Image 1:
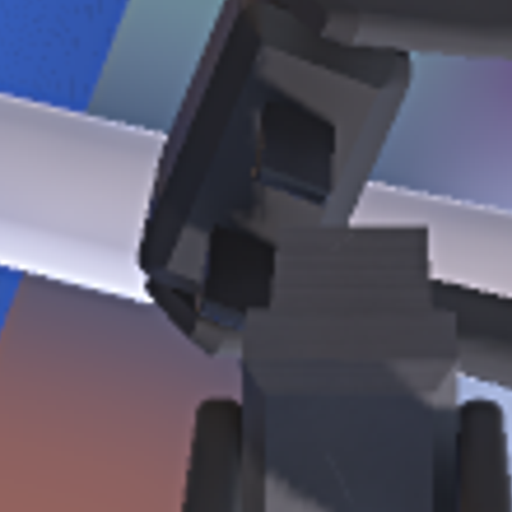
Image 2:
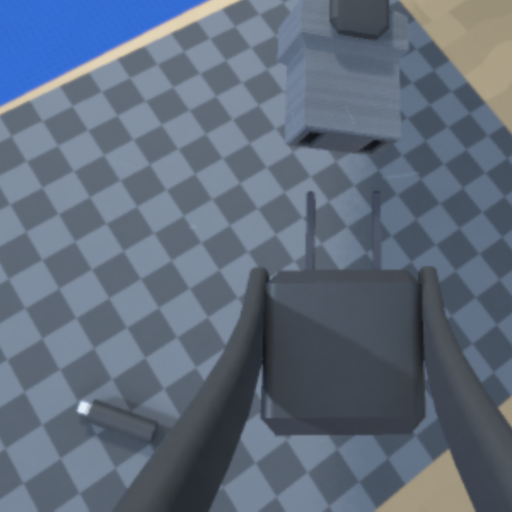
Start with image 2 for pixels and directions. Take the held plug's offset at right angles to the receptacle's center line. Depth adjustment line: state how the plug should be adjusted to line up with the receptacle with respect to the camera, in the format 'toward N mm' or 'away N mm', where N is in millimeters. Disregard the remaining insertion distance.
toward 8 mm

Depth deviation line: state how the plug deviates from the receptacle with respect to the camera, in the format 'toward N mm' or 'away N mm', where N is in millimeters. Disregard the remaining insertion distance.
away 8 mm

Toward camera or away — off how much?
8 mm away from the camera.
